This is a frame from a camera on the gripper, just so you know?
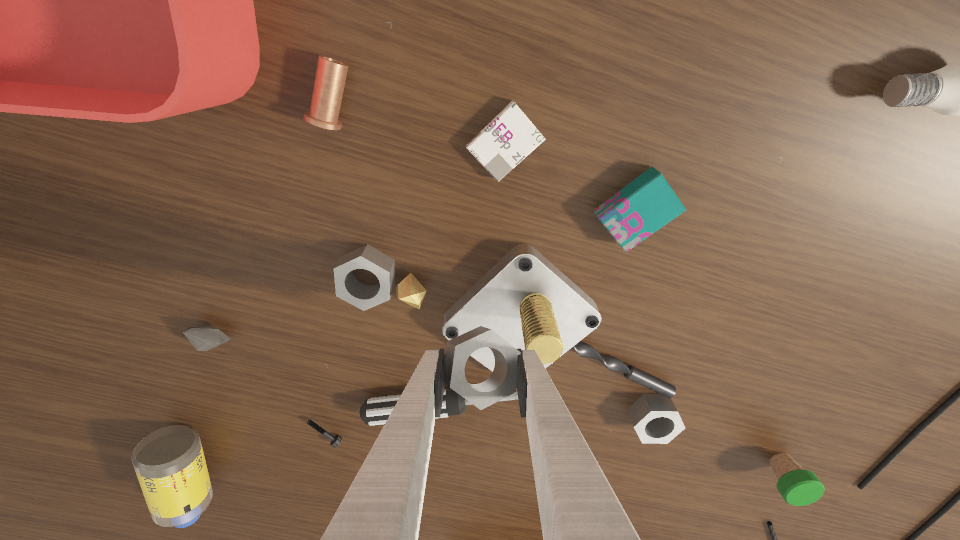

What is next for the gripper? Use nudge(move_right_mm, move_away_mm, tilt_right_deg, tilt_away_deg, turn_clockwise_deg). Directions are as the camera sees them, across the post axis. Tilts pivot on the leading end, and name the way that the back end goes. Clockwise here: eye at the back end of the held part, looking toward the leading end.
nudge(28.3, 3.6, -21, 27, 0)
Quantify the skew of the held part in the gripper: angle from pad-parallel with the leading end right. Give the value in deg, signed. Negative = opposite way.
-18
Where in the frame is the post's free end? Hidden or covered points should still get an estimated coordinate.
(544, 350)
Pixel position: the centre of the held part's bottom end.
(475, 363)
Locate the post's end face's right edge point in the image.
(561, 348)
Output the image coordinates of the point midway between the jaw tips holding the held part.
(480, 364)
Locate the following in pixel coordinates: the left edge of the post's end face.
(527, 351)
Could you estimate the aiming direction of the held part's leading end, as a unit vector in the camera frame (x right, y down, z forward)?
[-0.30, 0.03, 0.95]
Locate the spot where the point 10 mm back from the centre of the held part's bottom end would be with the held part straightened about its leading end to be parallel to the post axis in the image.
(475, 380)
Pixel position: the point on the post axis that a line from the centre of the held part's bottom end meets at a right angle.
(547, 364)
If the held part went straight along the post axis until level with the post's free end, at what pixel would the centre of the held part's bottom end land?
(475, 349)
